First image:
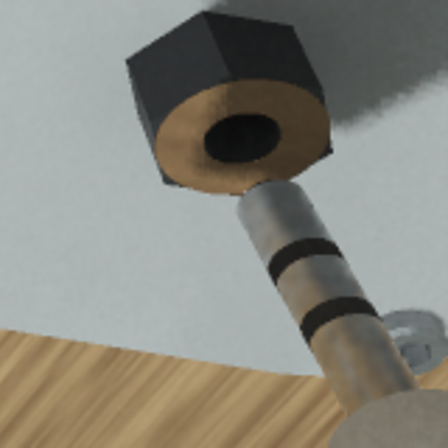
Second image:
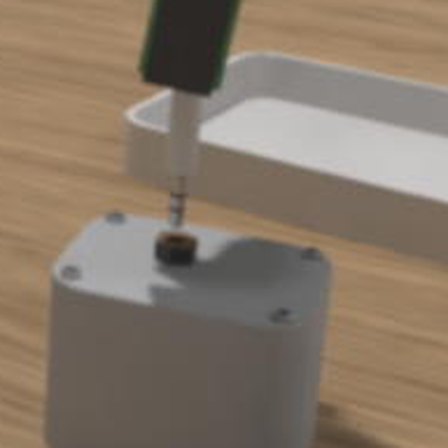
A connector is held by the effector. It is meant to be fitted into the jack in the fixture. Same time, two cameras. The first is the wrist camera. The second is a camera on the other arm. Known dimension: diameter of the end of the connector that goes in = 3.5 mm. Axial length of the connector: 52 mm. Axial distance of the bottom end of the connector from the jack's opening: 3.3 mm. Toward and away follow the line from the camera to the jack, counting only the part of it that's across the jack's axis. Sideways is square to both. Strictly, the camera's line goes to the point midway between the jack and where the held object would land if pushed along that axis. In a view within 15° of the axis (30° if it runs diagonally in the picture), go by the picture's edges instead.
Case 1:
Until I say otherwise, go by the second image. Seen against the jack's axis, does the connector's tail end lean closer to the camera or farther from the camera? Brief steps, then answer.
Tip at (175, 225)
30 mm back along its center line: (186, 102)
If it were straight, that would be at (185, 96)
The difference has a component of 4.4 px closer to the camera
At about 1.47 px/mm, that's 4.4 / 1.47 = 3.0 mm
Its tail end leans asin(3.0 / 30) = 6° that way, so its tip points farther from the camera
=> closer
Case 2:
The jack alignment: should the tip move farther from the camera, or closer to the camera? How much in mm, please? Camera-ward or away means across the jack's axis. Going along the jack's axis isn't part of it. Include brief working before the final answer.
The second image: tip at (175, 225), jack at (176, 239)
The first image: tip at (266, 196), jack at (241, 138)
Let g be the gap along the axis, d the offset away from the second image's camera, and s the offset to the right in the second image
s ≈ -0.6 mm
In the second image it looks 2.9 mm out along the axis: 0.92 g + 0.4 d = 2.9
In the first image it looks 0.0 mm across the axis (right is positive): -0.9 d + 0.43 s = 0.0
Solving: g = 3.3 mm, d = -0.3 mm
=> 0.3 mm farther
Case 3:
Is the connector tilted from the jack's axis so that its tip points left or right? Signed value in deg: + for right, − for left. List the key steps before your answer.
Tip at (175, 225)
30 mm back along its center line: (186, 102)
If it were straight, that would be at (185, 96)
The difference has a component of 2.1 px right
At about 4.77 px/mm, that's 2.1 / 4.77 = 0.4 mm
Its tail end leans asin(0.4 / 30) = 1° that way, so its tip points left
=> -1
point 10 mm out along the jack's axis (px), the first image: (309, 296)
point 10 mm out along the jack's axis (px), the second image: (180, 197)
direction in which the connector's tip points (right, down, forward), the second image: [0.00, 0.91, 0.41]
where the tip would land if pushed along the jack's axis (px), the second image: (173, 239)
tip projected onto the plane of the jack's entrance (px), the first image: (245, 146)
